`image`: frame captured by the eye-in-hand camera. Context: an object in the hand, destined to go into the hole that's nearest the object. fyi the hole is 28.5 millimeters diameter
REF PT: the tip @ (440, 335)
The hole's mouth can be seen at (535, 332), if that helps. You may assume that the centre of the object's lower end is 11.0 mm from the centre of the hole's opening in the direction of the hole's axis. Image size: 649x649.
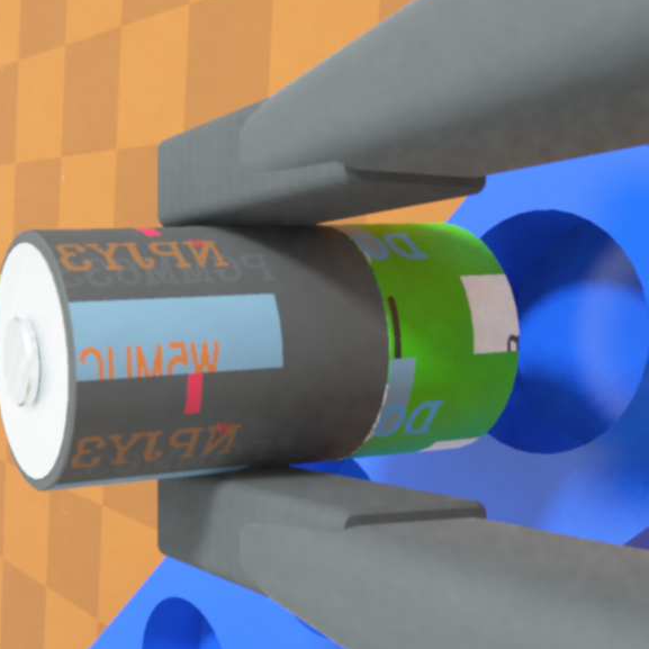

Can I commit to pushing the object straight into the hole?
No. Tilt the object's tail end 3° toward the top of the picture and 8° nearer to the camera, pivoting on its tip. Shift the object 4 mm nearer to the camera. Then push it straight in.

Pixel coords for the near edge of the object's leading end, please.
(522, 336)

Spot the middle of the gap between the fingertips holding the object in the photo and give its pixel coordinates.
(217, 347)

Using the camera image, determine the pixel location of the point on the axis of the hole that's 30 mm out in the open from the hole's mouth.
(337, 332)

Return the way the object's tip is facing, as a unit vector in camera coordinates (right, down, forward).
[0.94, -0.05, 0.34]

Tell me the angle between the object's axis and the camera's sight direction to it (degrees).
51

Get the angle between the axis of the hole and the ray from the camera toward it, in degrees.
39

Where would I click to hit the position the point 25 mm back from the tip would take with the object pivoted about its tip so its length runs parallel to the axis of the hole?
(266, 336)

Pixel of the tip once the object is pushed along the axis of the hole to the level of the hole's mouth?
(506, 335)
